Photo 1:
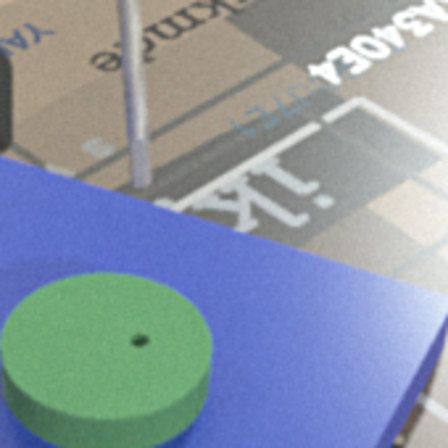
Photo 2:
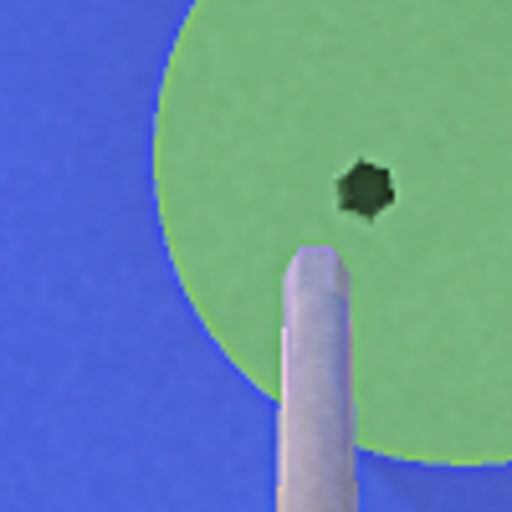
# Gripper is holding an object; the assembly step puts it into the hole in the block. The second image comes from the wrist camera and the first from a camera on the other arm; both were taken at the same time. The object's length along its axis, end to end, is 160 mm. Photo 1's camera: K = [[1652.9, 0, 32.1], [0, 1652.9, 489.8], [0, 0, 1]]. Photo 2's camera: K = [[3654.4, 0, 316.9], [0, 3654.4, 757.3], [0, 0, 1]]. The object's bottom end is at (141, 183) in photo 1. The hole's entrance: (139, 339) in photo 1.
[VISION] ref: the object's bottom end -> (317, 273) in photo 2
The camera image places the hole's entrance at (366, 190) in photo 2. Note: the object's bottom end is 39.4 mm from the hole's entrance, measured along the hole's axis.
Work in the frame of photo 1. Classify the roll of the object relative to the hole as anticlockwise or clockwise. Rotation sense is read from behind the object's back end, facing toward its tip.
Anticlockwise

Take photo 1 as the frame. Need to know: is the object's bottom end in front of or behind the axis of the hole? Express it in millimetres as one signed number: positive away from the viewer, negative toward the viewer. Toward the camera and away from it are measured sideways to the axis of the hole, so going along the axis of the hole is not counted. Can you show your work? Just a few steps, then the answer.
Tip at (141, 183), hole at (139, 339)
Gap along the axis ≈ 39.4 mm
Pushed straight in, it lands at (135, 346)
Its miss has a component of 6.8 px toward the viewer
Scale that way ≈ 3.54 px/mm
Offset = 6.8 / 3.54 = 1.9 mm
=> -1.9

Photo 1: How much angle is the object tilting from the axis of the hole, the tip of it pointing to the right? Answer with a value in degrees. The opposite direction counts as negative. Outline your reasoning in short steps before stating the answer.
Tip at (141, 183)
30 mm back along its center line: (130, 27)
If it were straight, that would be at (146, 35)
The difference has a component of 16.3 px to the left
At about 6.13 px/mm, that's 16.3 / 6.13 = 2.7 mm
Its back end leans asin(2.7 / 30) = 5° that way, so its tip points to the right
=> +5

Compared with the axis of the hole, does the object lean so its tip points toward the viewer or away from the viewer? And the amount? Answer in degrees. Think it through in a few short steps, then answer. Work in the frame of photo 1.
If it were straight, the object would be seen about 52° from end-on
It's seen about 57° from end-on
Its back end leans 57 - 52 = 5° away from the viewer, so its tip points toward the viewer
=> 5° toward
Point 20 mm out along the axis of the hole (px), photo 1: (142, 260)
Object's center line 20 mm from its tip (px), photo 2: (317, 373)
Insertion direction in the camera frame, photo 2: [0.10, -0.32, 0.94]
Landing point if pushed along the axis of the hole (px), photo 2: (373, 161)

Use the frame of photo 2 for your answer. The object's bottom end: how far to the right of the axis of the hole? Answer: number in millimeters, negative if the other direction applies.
+0.5
